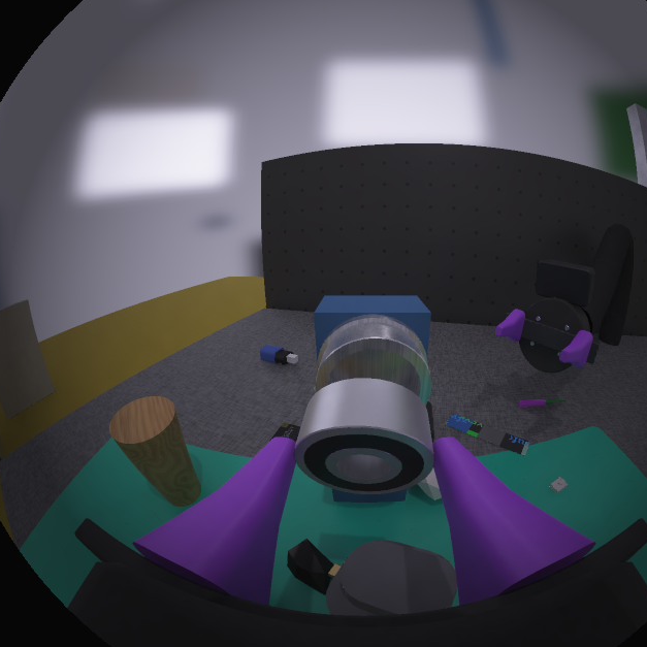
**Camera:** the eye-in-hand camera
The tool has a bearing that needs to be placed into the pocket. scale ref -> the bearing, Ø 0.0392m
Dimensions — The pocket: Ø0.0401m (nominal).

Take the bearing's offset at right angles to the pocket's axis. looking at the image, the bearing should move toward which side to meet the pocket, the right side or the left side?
the right side

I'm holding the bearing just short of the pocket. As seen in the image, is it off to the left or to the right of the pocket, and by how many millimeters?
To the left, 3.0 mm

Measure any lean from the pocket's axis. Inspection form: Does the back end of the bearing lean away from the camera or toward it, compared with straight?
The back end leans 10° away from the camera.

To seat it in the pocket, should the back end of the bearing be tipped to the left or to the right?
right

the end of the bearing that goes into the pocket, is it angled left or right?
right

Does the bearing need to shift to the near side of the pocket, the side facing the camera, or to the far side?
far

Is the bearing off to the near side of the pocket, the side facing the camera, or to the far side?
near

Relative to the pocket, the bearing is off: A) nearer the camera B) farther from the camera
A
